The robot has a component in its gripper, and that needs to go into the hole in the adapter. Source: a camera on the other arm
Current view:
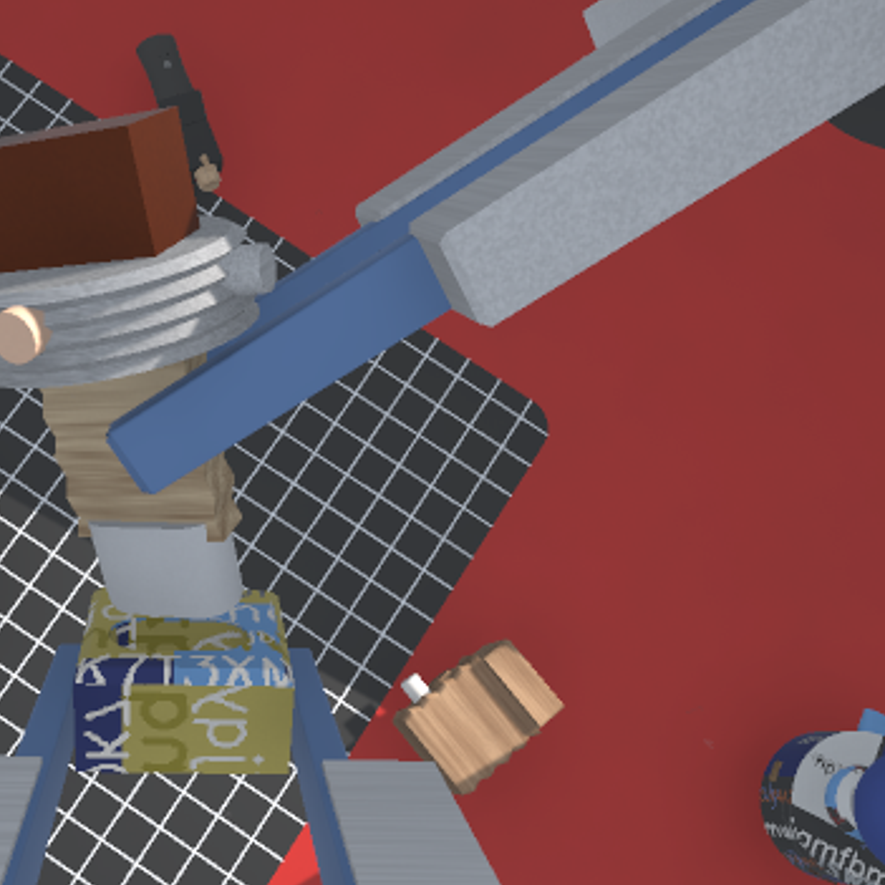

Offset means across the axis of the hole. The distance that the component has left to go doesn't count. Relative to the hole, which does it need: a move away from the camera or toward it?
away
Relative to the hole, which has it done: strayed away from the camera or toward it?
toward
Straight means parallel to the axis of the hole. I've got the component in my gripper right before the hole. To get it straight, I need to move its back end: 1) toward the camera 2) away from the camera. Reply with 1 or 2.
2
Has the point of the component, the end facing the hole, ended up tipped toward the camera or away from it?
Away from it
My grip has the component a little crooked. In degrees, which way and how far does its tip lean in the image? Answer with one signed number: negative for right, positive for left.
-12.8°
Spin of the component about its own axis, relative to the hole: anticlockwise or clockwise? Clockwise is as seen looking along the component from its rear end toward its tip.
Clockwise
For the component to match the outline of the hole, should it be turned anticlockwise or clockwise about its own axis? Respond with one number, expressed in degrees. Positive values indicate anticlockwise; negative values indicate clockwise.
+24.8
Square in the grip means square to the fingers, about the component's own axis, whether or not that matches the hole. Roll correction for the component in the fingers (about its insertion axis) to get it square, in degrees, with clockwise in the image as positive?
-29.4°
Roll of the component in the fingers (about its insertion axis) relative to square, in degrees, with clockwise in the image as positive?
29.4°
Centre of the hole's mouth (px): x=178, y=633
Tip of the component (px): x=176, y=598
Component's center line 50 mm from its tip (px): x=102, y=302
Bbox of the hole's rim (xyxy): [109, 617, 247, 650]
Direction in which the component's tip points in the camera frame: [0.19, 0.86, 0.48]
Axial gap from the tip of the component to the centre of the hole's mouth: 9.2 mm
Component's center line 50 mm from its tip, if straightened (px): x=181, y=288
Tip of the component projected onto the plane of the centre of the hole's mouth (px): x=176, y=647
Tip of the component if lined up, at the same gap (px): x=179, y=585
